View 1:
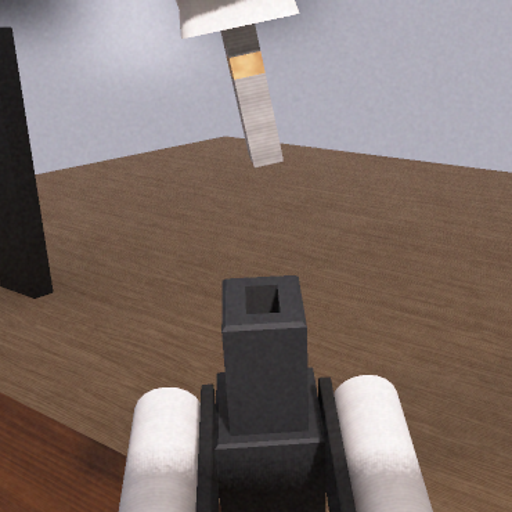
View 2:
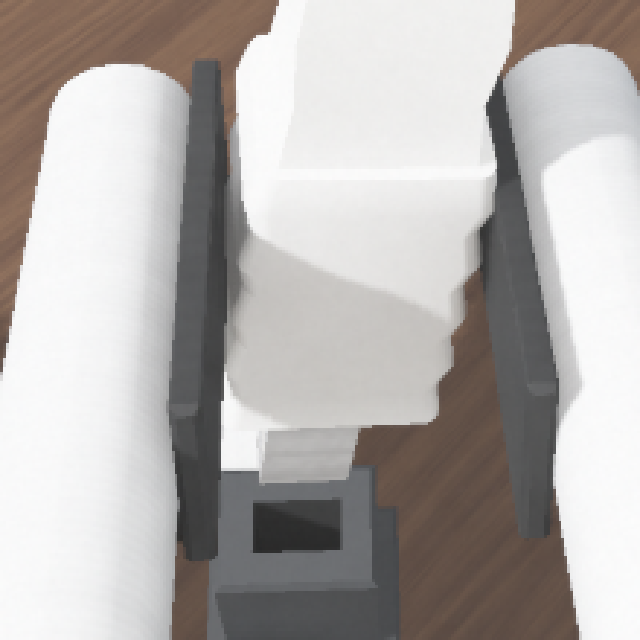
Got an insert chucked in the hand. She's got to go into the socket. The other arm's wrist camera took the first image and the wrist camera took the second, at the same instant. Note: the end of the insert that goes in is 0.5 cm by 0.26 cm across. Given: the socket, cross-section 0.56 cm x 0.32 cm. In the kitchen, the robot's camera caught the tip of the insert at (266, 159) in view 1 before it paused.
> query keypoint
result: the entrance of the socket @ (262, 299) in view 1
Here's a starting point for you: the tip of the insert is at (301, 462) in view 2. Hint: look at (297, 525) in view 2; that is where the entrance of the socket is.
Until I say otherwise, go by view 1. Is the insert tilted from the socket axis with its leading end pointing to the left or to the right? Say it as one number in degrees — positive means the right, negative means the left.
+10
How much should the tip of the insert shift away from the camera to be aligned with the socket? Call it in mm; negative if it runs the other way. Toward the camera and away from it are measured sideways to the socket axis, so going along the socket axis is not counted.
-0.7
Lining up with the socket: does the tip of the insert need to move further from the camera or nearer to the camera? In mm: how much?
0.7 mm nearer
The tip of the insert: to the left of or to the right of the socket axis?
Right
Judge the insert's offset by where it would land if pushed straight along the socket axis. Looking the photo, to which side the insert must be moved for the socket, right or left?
Left
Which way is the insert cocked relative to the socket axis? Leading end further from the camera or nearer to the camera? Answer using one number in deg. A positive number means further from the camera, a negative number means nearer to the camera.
-8
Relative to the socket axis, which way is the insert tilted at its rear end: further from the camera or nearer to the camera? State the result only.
Further
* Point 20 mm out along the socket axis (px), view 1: (251, 88)
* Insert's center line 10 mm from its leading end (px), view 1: (240, 41)
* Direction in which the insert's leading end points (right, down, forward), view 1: [0.19, 0.90, 0.40]
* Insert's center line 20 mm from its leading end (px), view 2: (343, 245)
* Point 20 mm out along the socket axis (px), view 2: (284, 401)
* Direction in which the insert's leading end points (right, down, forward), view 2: [-0.16, 0.73, 0.66]
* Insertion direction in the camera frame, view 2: [-0.04, 0.61, 0.79]
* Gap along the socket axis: 13.6 mm
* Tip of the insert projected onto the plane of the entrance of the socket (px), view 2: (308, 540)
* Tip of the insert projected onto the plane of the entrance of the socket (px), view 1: (271, 294)
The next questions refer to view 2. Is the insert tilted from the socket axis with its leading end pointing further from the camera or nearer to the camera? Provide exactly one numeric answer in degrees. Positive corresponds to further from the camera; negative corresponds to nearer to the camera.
-9
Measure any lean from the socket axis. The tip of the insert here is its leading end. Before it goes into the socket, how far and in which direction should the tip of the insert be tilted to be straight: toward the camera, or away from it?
9° away from the camera
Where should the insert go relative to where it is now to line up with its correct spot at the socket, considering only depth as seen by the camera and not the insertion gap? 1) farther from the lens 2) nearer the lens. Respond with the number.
1
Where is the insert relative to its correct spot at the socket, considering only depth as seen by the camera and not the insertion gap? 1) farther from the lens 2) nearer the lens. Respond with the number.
2
